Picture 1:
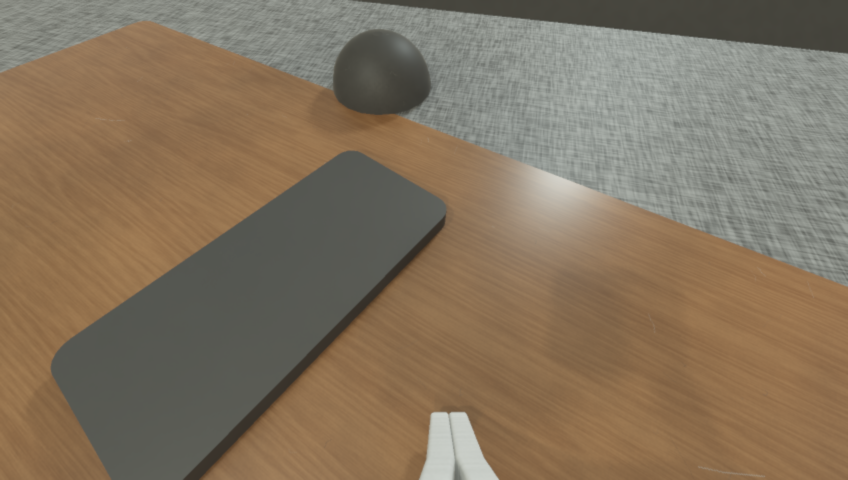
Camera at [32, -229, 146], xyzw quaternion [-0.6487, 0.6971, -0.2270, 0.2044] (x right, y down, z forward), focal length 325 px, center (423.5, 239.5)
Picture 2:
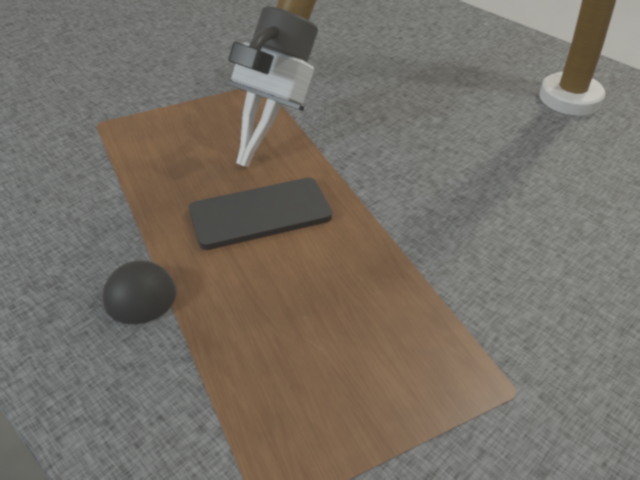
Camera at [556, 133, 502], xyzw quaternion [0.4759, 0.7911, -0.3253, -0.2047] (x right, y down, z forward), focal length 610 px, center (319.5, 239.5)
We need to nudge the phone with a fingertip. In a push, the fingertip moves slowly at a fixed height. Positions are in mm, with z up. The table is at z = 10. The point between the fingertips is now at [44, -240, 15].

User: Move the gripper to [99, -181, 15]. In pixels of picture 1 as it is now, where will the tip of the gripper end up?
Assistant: [299, 295]

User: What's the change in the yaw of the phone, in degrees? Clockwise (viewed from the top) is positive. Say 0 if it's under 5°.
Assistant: 0

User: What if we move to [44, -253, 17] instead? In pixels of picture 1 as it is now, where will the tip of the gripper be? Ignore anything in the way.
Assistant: [486, 425]
